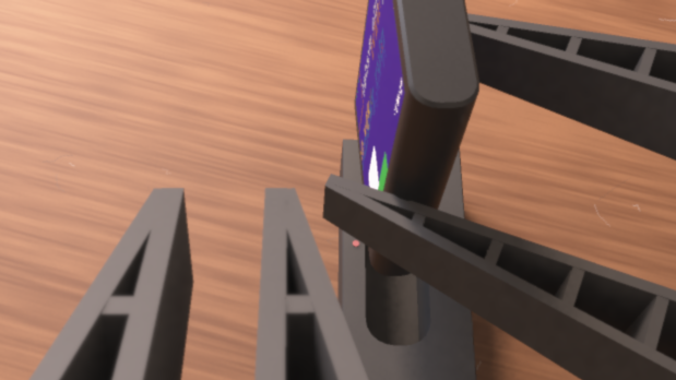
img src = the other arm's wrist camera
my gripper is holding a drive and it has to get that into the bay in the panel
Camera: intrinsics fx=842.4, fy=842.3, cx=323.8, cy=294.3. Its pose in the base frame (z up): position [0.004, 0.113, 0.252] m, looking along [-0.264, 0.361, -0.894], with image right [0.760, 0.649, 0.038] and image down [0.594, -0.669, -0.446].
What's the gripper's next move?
Swing the drive's rear end 2° away from the viewer, pivoting on its lower end. Roll it 5° clockwise, as seen from its rear end. Move the drive 7.0 mm to the right and 5.4 mm toward the viewer. Then guide it straight in.
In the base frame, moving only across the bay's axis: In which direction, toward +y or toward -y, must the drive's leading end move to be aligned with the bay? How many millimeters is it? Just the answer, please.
-y, 1.3 mm
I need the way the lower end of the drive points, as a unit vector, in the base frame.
[-0.04, 0.03, -1.00]
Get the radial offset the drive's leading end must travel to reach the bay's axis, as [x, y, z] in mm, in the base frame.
[8.7, -1.3, 0.0]
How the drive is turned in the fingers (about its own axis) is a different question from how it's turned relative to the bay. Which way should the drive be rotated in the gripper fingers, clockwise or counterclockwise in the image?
Clockwise
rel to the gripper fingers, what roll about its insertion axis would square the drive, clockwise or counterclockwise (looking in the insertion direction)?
clockwise
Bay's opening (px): (395, 245)
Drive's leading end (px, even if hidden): (385, 179)
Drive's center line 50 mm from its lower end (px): (410, 64)
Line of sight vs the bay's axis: 31°
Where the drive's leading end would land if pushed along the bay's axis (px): (376, 226)
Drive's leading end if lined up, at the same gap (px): (406, 199)
